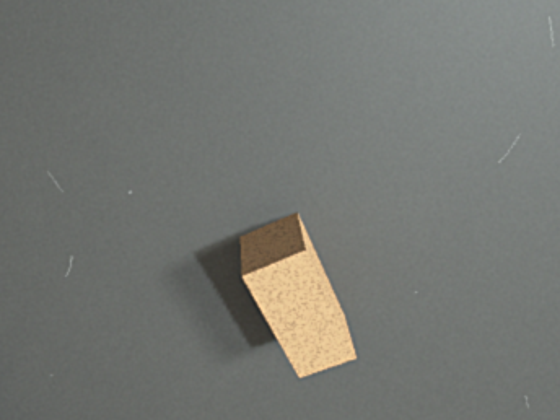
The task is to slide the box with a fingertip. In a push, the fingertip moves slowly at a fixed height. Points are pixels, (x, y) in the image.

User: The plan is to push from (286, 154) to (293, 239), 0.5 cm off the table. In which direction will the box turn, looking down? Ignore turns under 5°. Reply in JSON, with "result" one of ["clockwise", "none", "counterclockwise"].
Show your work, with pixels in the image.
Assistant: In the image, it goes mostly down.
The center of mass is at (298, 297). Projected to the push's height, it's at (295, 282).
The push's line passes through the center of mass.
Pushing down, through the center of mass, slides it with almost no turn.
Answer: {"result": "none"}
